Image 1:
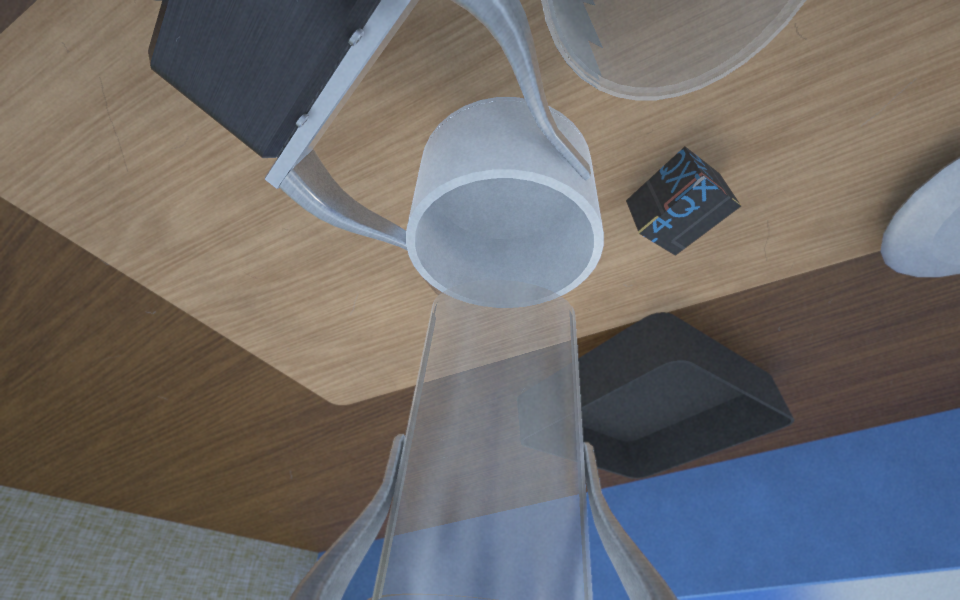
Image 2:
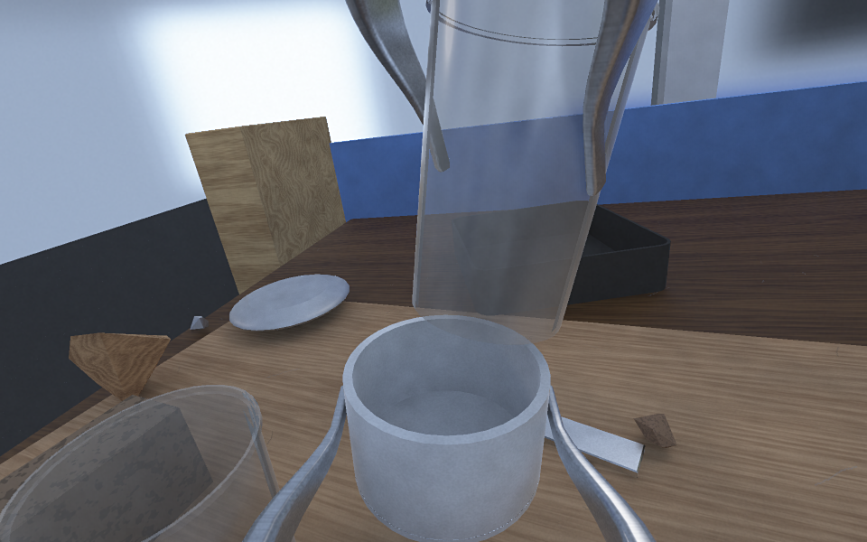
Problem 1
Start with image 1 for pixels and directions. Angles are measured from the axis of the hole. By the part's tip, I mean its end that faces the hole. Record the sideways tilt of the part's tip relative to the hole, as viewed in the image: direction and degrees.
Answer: Right, 2°

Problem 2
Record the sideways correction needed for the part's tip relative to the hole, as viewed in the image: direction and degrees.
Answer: Left, 2°

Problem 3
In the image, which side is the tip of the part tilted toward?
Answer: Right

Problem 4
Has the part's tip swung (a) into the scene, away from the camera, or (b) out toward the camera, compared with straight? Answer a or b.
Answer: b

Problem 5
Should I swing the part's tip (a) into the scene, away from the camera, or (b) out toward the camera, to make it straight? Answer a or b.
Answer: a

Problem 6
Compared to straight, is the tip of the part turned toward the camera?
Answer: Yes

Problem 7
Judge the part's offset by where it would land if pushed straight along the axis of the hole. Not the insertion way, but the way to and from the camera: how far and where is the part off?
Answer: 21 mm too far from the camera

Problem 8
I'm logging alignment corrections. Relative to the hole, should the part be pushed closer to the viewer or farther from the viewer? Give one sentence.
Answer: It should be pushed closer to the viewer.

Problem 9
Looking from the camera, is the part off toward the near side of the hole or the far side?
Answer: Far side
